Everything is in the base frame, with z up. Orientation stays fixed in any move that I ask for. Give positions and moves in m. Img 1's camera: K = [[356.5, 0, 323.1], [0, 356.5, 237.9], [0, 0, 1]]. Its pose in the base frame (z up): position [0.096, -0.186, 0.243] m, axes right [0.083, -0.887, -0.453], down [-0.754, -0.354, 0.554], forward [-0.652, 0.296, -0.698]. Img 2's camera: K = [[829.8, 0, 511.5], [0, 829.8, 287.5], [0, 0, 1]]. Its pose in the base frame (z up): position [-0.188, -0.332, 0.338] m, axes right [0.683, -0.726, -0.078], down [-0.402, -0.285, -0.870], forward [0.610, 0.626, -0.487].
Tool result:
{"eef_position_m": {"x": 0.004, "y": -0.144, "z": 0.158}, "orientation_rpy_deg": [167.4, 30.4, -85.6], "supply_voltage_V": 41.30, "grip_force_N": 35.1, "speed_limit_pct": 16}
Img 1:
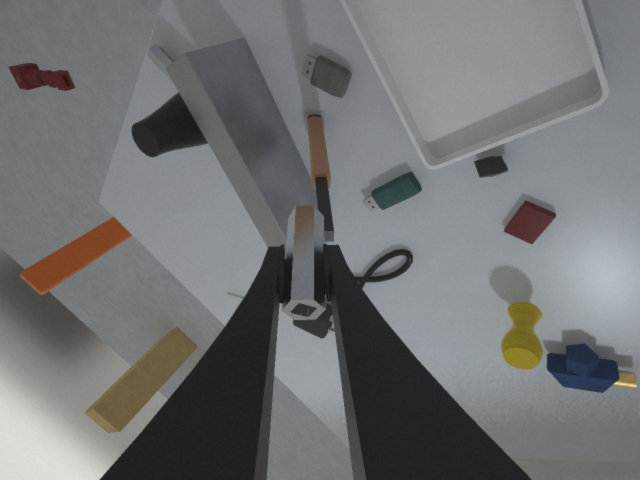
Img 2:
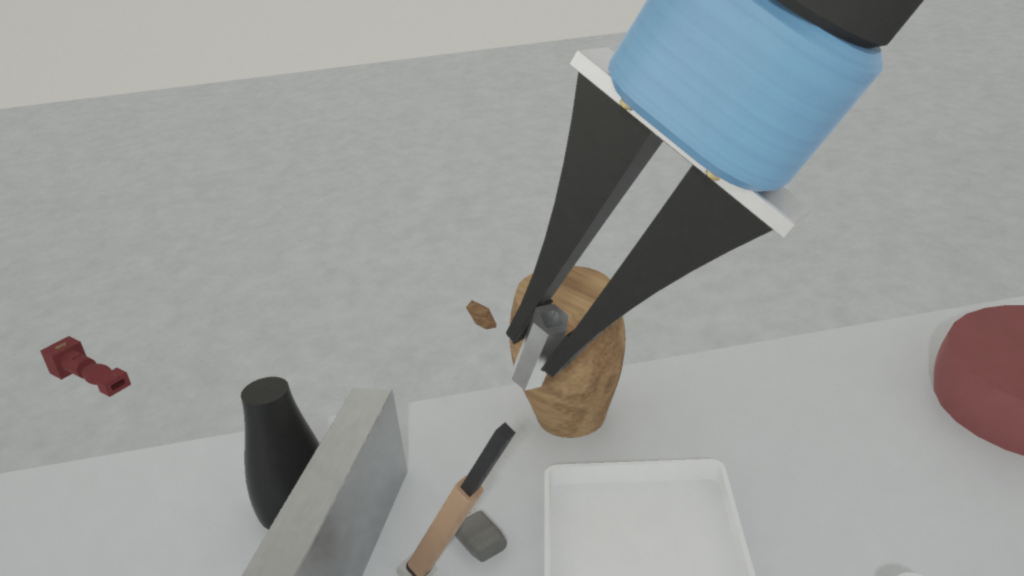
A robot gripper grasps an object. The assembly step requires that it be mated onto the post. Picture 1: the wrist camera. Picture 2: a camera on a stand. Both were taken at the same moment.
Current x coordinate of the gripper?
0.004 m

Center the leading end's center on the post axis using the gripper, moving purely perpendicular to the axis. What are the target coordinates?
{"x": -0.015, "y": -0.154, "z": 0.153}
